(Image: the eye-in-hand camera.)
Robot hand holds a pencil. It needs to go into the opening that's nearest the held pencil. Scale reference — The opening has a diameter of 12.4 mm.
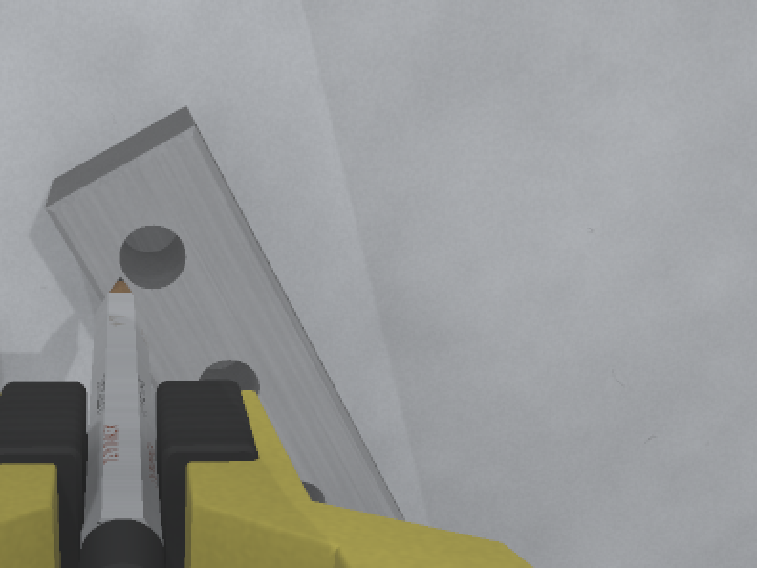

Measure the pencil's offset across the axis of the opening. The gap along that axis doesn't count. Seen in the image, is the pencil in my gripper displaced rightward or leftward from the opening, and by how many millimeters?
Leftward, 6.0 mm

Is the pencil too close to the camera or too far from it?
Too close
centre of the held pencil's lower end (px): [120, 279]
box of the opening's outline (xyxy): [119, 225, 185, 288]
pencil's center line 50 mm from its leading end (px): [121, 405]
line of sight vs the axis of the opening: 17 degrees
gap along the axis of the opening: 14.8 mm
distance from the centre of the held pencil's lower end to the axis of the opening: 6.0 mm
